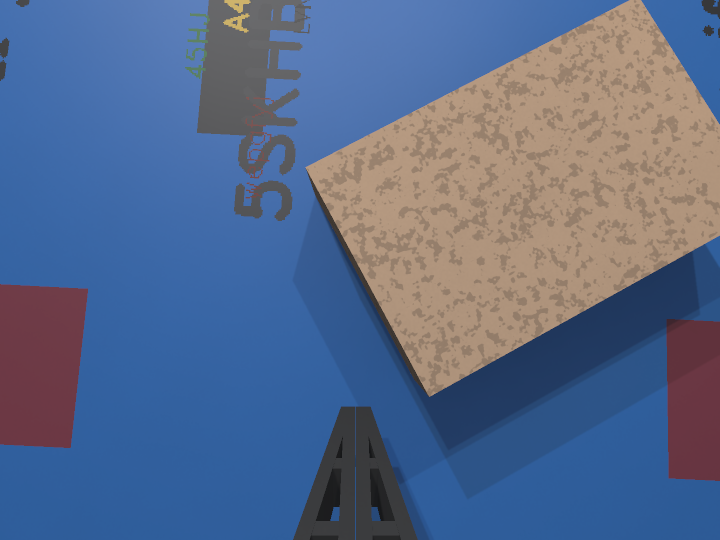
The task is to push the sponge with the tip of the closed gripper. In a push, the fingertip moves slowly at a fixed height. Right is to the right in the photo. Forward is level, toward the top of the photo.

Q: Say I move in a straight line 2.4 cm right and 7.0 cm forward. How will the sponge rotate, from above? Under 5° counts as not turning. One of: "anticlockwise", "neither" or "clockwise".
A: clockwise

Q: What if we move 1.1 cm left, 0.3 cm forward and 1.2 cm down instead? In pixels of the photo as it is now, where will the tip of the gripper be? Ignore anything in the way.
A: [318, 401]
